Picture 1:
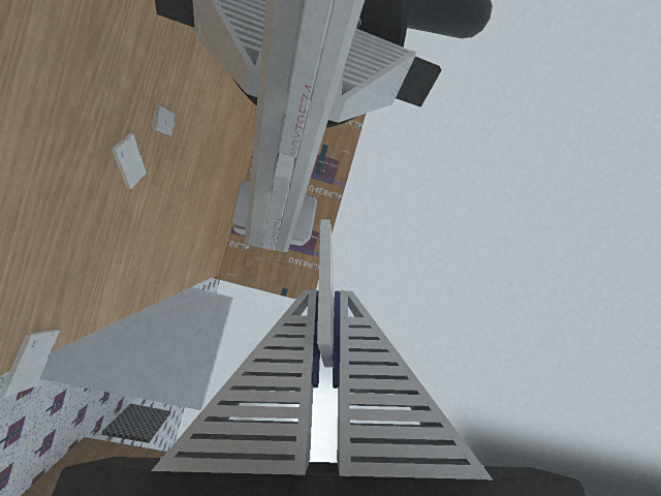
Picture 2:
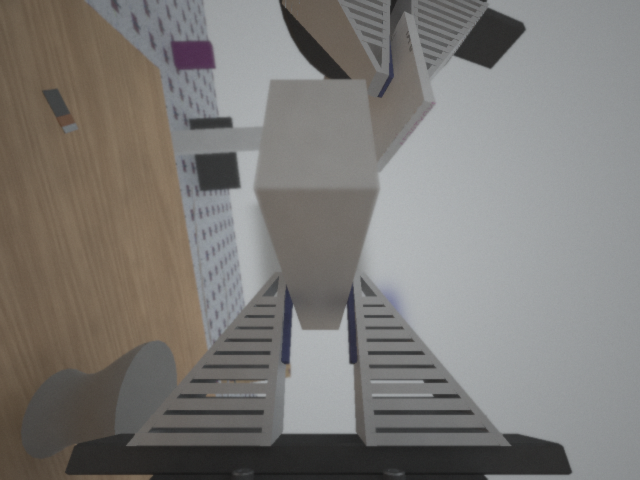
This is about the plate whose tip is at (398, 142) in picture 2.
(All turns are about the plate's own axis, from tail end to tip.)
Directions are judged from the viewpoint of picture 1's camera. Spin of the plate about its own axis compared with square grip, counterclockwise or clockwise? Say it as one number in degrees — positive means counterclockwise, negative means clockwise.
4
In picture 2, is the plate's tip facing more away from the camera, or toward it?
toward
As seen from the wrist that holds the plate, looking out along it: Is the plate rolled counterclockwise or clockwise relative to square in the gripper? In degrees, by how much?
4° counterclockwise
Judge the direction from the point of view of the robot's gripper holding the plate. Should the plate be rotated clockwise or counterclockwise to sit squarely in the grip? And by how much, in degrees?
4° clockwise
